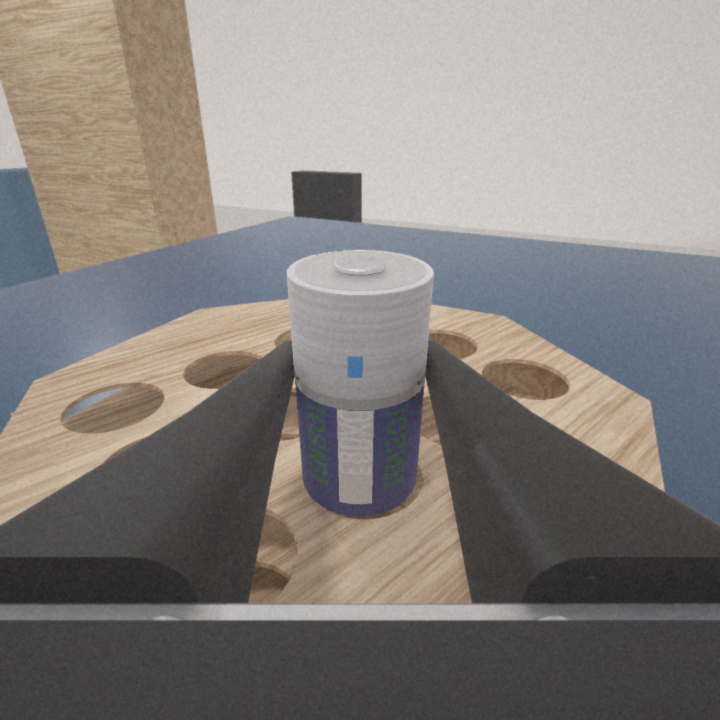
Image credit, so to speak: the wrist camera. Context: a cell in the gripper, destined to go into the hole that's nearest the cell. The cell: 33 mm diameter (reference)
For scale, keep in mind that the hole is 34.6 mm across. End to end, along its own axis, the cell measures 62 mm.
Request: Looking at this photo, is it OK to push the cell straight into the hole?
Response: Not yet. Shift the cell 1.3 mm right and 1.5 mm farther from the camera. Then push it straight in.
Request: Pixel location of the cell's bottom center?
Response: [359, 473]
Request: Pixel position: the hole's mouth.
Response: [364, 474]
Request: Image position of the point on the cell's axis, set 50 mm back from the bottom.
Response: [360, 313]
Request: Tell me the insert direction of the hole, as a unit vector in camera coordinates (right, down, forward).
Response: [0.00, 0.89, 0.45]
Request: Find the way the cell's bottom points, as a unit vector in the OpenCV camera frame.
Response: [0.00, 0.88, 0.48]
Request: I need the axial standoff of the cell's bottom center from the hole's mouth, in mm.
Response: 1.8 mm
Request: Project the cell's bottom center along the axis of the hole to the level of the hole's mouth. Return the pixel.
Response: [359, 478]
